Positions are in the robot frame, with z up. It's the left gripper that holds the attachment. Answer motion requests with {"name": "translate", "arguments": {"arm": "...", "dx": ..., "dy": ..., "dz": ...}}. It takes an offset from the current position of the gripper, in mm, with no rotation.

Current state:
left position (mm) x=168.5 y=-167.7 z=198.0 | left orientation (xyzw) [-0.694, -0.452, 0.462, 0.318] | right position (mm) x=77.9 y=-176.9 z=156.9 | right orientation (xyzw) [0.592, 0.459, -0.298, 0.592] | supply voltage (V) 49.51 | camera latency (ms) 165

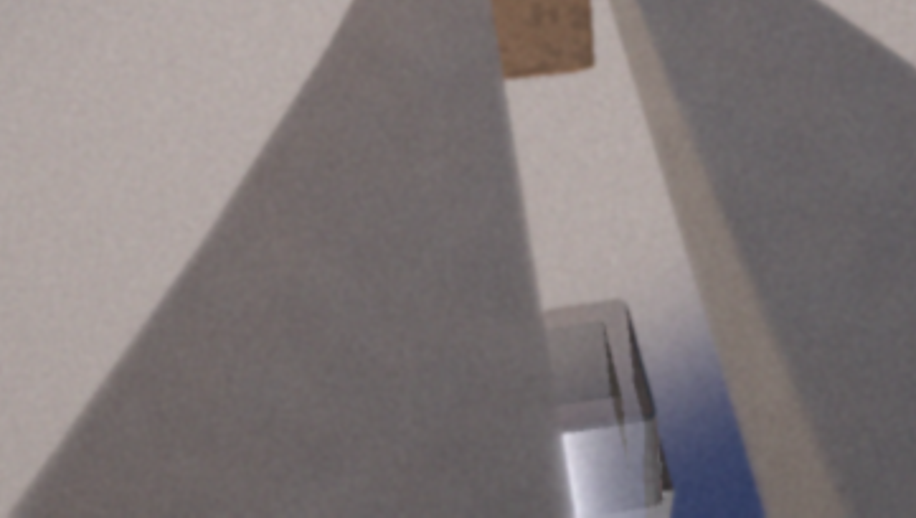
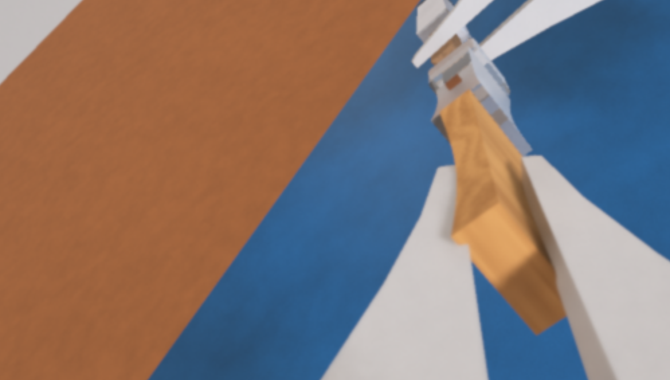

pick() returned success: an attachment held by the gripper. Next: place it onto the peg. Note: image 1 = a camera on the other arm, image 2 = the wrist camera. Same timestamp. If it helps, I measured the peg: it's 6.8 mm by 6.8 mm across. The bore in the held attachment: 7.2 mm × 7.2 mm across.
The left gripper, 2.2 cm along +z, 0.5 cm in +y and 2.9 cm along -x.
{"name": "translate", "arguments": {"arm": "left", "dx": -29.0, "dy": 5.0, "dz": 22.0}}

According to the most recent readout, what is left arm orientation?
[-0.694, -0.452, 0.462, 0.318]
